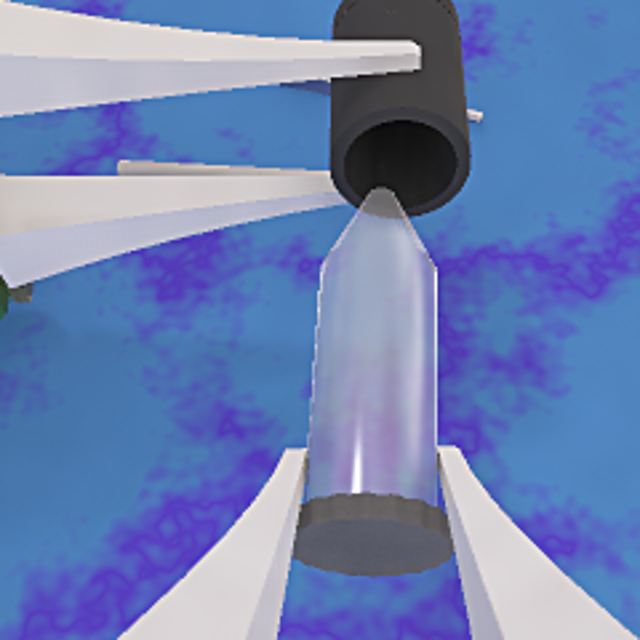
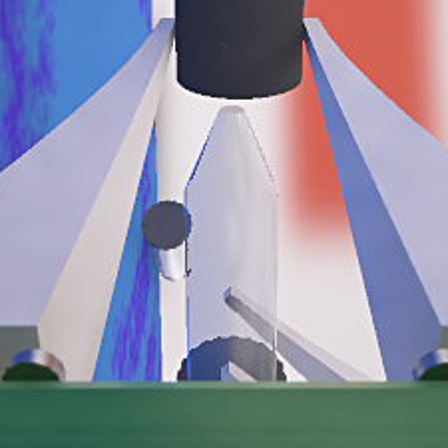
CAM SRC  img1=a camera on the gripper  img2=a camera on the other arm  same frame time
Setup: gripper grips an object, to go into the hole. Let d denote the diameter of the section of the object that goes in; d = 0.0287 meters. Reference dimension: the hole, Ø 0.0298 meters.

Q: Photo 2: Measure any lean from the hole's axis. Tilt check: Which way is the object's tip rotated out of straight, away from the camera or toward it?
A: The tip is rotated 2° away from the camera.
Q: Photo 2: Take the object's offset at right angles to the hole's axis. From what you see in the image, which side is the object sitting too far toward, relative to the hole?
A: The left
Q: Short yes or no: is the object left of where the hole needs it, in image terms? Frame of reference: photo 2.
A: Yes
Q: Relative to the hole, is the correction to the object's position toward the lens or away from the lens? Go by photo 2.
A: Away from the lens
